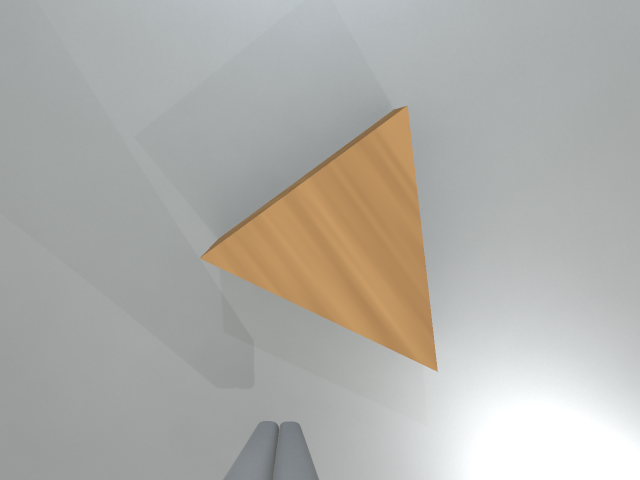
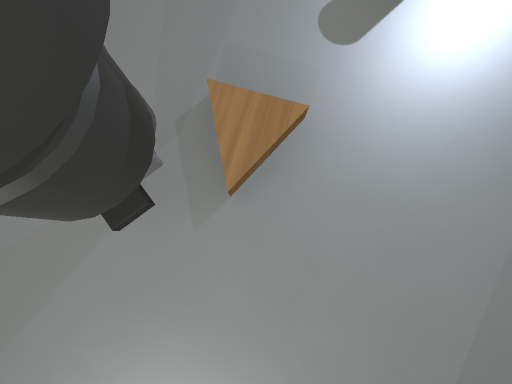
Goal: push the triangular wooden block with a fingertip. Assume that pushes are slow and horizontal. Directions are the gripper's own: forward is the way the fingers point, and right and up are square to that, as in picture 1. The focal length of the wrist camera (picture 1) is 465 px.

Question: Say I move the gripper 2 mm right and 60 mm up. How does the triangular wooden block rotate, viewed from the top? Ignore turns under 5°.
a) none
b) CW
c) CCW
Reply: b
